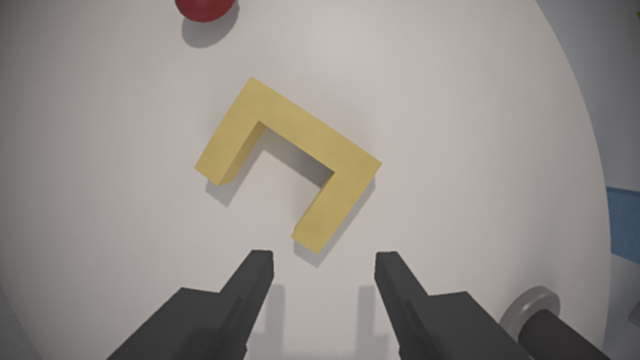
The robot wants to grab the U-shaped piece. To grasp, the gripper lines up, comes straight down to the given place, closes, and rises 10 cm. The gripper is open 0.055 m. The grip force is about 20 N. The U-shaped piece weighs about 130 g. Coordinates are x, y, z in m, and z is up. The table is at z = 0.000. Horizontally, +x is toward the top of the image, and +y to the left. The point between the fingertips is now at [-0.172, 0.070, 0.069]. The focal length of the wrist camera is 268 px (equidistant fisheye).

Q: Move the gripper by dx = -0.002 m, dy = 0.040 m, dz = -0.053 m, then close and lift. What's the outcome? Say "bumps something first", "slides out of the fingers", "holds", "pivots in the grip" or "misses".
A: bumps something first

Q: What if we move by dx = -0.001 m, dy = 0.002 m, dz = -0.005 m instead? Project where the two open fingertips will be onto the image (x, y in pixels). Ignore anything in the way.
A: [271, 261] and [368, 263]

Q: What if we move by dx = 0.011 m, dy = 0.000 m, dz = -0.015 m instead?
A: [278, 238] and [371, 239]

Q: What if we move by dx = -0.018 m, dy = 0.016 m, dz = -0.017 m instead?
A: [255, 278] and [342, 281]

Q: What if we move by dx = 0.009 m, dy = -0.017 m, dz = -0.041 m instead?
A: [308, 229] and [388, 229]

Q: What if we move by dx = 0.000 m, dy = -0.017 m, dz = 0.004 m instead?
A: [303, 268] and [405, 267]

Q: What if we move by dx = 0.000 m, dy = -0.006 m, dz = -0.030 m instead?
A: [291, 246] and [375, 247]

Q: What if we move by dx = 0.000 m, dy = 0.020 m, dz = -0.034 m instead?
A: [254, 243] and [336, 245]
